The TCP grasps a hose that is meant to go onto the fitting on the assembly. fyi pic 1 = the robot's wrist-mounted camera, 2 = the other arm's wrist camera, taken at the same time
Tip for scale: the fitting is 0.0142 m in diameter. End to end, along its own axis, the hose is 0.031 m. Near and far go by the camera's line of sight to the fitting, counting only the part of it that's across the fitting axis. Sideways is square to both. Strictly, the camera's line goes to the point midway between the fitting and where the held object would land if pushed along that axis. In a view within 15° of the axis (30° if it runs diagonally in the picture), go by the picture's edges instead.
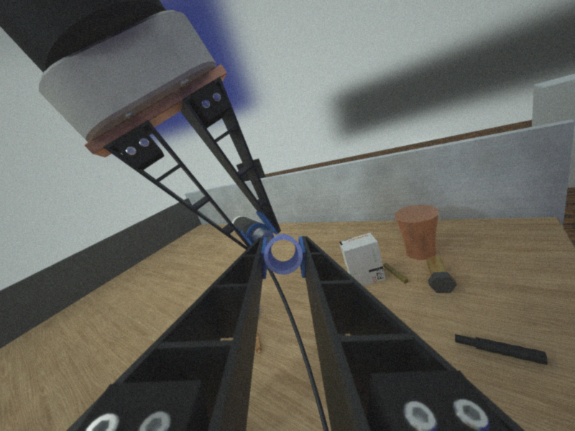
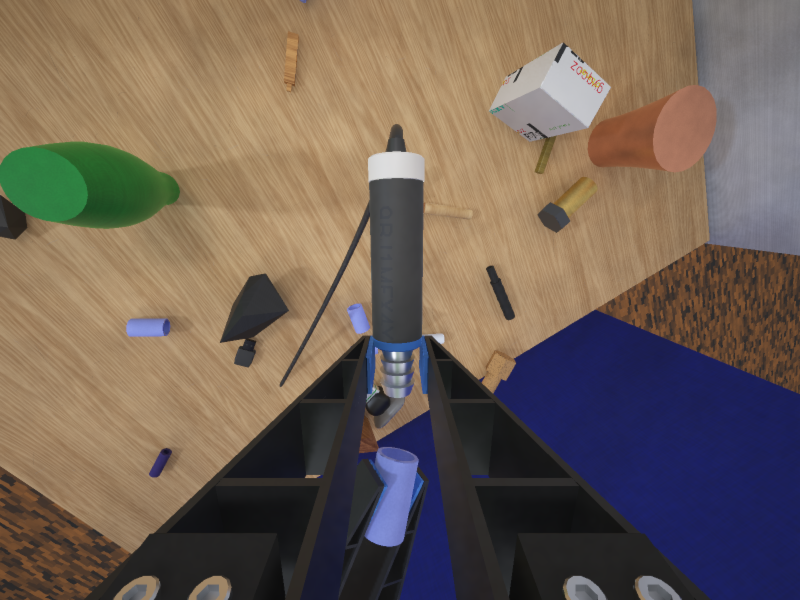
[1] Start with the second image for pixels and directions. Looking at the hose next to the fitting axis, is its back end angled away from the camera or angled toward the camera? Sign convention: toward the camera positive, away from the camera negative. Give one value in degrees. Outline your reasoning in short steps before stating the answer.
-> Leading end at (398, 454)
30 mm back along its center line: (383, 528)
If it were straight, that would be at (398, 513)
The difference has a component of 20.5 px toward the camera
At about 2.0 px/mm, that's 20.5 / 2.0 = 10.2 mm
Its back end leans asin(10.2 / 30) = 20° that way, so its leading end points away from the camera
=> 20
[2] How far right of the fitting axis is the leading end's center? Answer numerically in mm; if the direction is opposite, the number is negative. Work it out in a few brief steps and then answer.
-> Leading end at (398, 454), fitting at (397, 391)
Gap along the axis ≈ 29.5 mm
Pushed straight on, it lands at (397, 391)
Its miss has a component of 0.0 px right
Scale that way ≈ 2.42 px/mm
Offset = 0.0 / 2.42 = 0.0 mm
=> 0.0
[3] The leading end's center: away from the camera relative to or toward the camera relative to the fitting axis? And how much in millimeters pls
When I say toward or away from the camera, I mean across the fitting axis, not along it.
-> 0.0 mm
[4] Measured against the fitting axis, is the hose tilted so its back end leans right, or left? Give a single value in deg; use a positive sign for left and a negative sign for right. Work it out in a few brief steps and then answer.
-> Leading end at (398, 454)
30 mm back along its center line: (383, 528)
If it were straight, that would be at (398, 513)
The difference has a component of 14.6 px left
At about 2.3 px/mm, that's 14.6 / 2.3 = 6.3 mm
Its back end leans asin(6.3 / 30) = 12° that way, so its leading end points right
=> 12
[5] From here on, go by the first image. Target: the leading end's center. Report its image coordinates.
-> (283, 249)
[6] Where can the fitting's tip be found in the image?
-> (267, 240)
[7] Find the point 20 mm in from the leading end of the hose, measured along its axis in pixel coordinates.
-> (283, 252)
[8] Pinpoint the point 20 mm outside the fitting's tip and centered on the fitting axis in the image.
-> (277, 245)
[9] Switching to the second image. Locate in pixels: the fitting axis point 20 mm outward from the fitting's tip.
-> (397, 434)
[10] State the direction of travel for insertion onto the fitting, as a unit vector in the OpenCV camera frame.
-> [-0.01, -0.98, -0.20]
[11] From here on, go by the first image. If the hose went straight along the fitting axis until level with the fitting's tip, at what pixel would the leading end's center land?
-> (267, 240)
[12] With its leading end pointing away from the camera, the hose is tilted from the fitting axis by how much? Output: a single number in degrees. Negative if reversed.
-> 23
